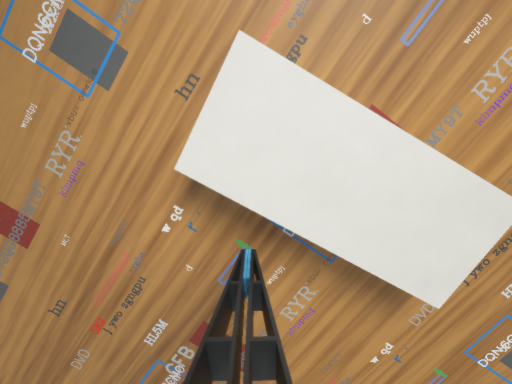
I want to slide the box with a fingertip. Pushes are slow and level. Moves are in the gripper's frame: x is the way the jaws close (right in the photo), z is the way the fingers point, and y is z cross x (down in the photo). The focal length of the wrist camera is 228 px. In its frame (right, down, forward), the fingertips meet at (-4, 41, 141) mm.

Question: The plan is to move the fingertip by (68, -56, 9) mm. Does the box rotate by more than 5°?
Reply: No.
